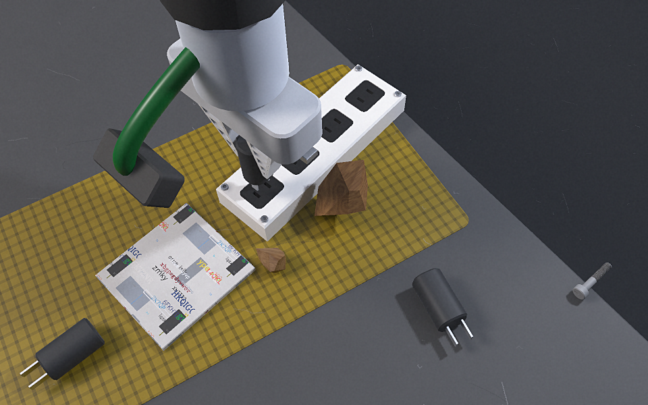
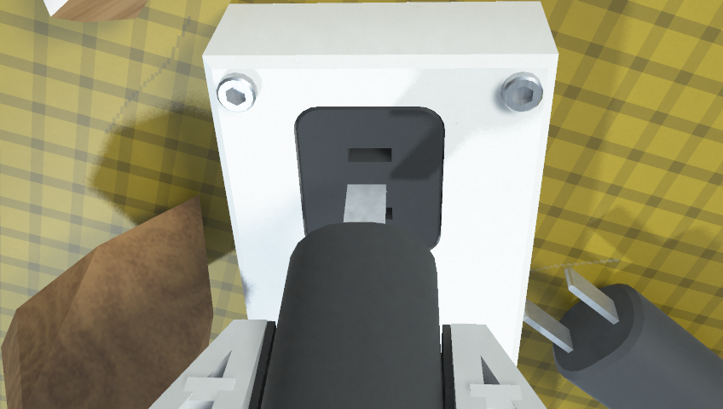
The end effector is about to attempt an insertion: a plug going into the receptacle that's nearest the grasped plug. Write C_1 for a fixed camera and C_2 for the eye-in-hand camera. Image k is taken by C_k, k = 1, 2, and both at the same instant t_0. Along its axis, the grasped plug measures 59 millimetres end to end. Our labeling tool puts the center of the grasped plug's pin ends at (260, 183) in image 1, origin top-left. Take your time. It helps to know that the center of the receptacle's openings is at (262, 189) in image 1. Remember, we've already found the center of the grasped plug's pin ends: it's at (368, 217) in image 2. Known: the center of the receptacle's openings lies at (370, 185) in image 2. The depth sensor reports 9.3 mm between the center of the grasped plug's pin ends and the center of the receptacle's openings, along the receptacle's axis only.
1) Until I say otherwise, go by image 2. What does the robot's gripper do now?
It's lined up and straight, so push it straight in.
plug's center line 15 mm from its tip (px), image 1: (258, 173)
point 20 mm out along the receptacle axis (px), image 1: (259, 176)
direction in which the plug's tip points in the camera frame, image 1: [0.03, 0.52, 0.86]
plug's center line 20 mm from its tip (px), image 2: (362, 300)
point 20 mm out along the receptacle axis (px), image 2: (364, 258)
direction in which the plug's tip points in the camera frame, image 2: [0.05, -0.60, 0.80]
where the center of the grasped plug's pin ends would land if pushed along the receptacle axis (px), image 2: (370, 185)
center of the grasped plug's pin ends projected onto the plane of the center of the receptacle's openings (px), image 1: (262, 189)
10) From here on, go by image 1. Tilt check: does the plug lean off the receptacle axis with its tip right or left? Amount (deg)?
0 degrees
